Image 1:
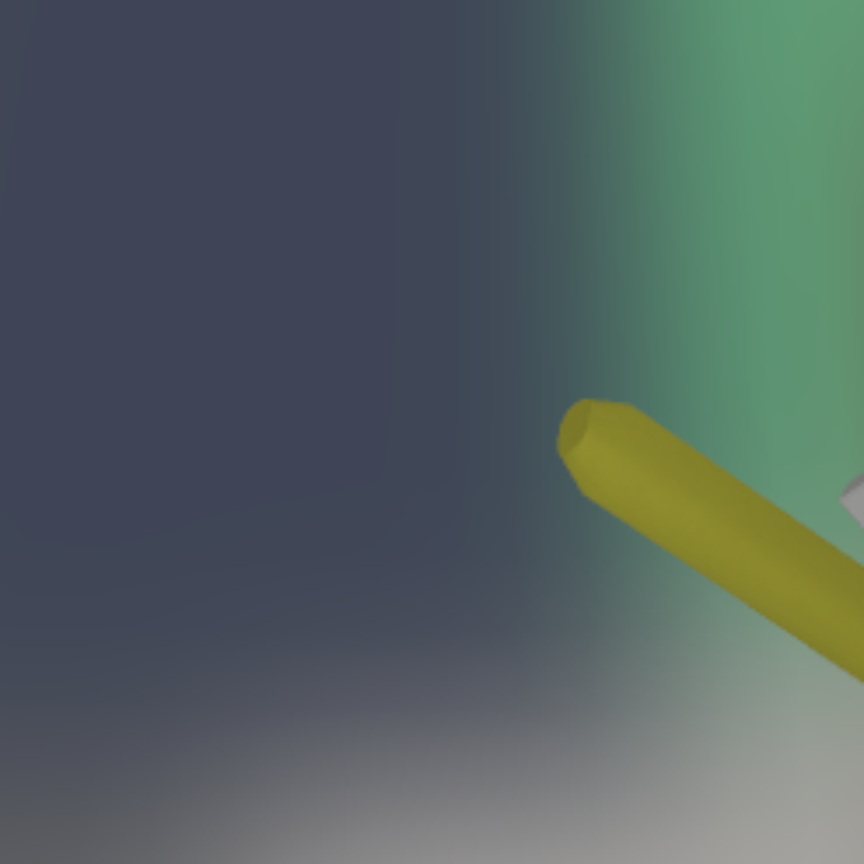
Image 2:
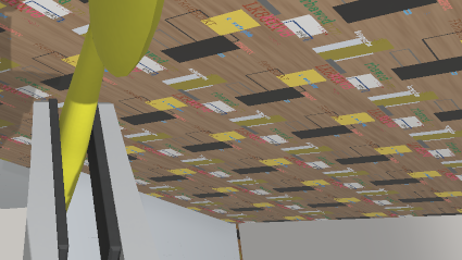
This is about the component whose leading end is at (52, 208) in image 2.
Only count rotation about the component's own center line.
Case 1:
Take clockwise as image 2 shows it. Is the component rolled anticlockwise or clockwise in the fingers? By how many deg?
3° anticlockwise
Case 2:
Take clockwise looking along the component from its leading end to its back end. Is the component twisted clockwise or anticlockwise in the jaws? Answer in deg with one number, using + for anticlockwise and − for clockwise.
-3
